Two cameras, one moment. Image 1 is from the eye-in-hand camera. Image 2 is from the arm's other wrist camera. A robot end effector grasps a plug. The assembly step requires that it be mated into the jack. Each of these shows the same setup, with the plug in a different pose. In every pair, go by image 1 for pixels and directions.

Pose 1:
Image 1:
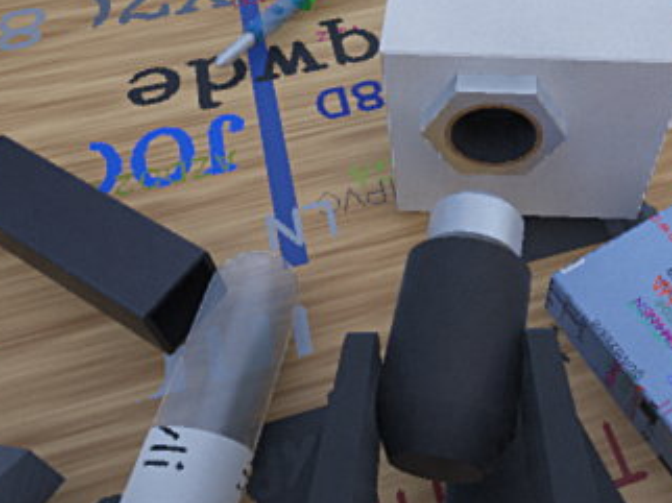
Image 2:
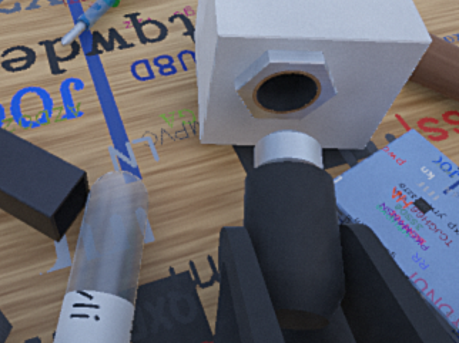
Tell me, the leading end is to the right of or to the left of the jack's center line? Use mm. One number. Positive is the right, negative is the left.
-2.7
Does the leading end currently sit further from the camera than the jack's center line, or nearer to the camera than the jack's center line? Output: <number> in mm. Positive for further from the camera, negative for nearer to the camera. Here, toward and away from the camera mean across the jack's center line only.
-0.1
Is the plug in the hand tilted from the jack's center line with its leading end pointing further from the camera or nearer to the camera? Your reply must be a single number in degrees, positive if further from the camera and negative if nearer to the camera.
-1
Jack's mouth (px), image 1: [493, 136]
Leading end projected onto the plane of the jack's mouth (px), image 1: [481, 135]
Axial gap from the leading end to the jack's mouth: 19.4 mm

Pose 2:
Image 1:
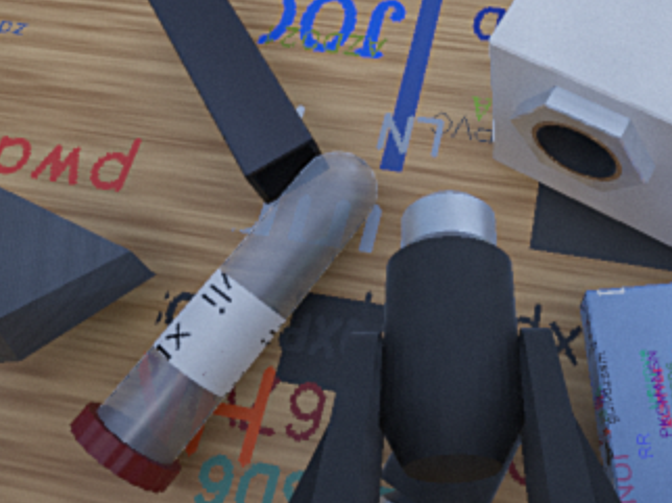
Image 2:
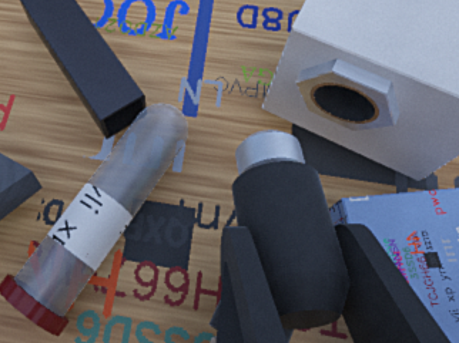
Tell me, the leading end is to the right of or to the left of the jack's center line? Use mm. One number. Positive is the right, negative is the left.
-17.0
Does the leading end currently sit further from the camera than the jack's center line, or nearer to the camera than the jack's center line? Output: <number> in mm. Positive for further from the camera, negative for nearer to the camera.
-2.5
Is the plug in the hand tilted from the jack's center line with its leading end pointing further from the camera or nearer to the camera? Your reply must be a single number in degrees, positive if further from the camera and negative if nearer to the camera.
22
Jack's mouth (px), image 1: [575, 152]
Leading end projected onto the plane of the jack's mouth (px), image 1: [509, 108]
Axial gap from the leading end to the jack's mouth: 26.4 mm

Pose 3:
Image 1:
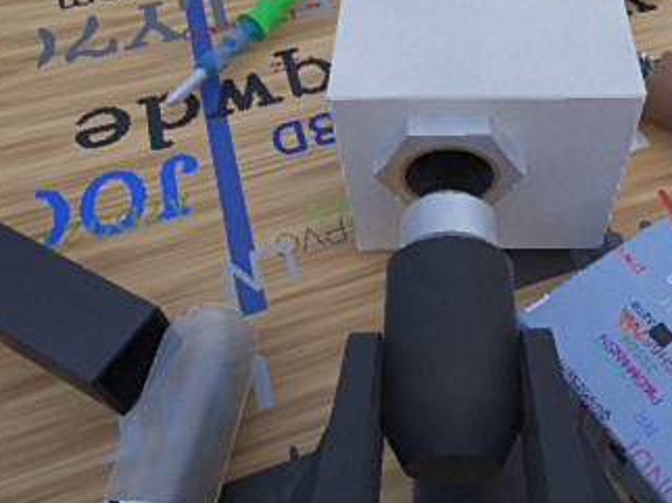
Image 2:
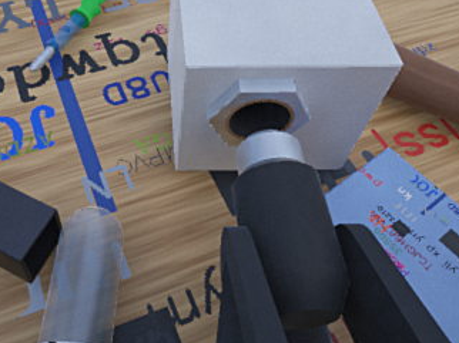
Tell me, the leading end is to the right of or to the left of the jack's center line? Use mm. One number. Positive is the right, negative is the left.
-0.2
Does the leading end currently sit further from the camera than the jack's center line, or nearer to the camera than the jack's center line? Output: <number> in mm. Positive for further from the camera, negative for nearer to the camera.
-2.2
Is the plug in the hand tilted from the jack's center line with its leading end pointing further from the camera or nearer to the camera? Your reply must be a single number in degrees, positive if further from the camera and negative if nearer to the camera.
0
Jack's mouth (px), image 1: [449, 177]
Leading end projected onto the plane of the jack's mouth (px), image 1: [448, 170]
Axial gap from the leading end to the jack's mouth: 9.8 mm

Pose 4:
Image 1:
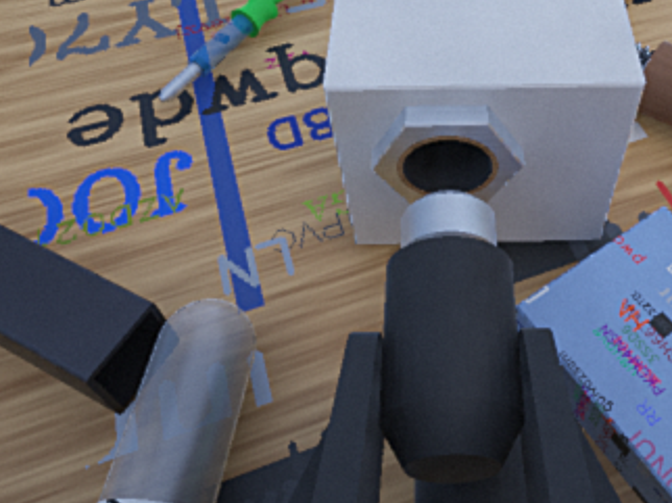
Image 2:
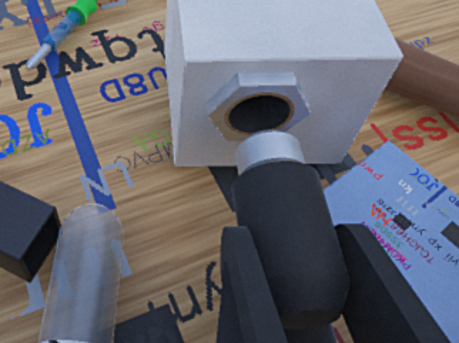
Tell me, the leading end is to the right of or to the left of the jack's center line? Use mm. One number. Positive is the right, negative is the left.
0.0
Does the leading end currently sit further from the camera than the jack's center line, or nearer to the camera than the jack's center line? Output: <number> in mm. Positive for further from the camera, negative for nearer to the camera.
0.0
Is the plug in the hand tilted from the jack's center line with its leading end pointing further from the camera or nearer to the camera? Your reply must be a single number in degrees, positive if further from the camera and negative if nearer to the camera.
0
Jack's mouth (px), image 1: [447, 168]
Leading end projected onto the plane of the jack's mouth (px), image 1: [447, 168]
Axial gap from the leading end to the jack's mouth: 10.5 mm

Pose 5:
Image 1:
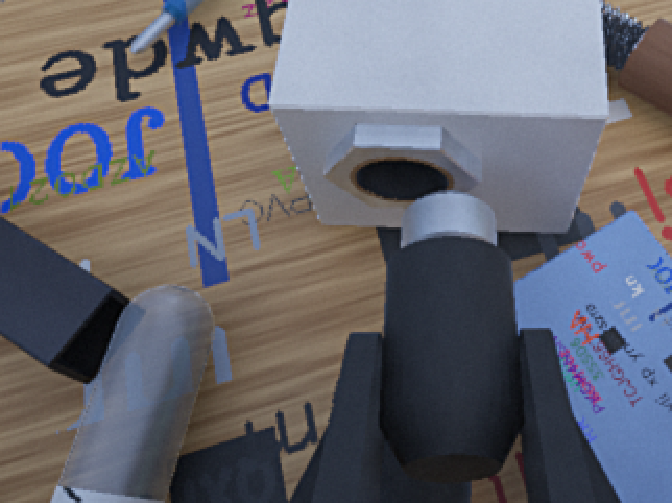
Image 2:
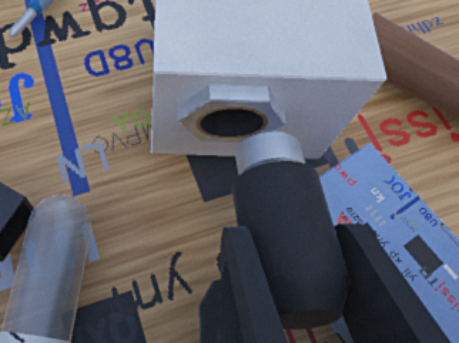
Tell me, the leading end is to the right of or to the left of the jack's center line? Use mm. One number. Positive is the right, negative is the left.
9.8
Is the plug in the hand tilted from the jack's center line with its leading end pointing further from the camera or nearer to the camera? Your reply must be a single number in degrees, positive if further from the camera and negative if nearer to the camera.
11
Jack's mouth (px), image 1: [402, 181]
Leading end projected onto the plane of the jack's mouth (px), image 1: [449, 183]
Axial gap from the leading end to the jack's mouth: 5.8 mm
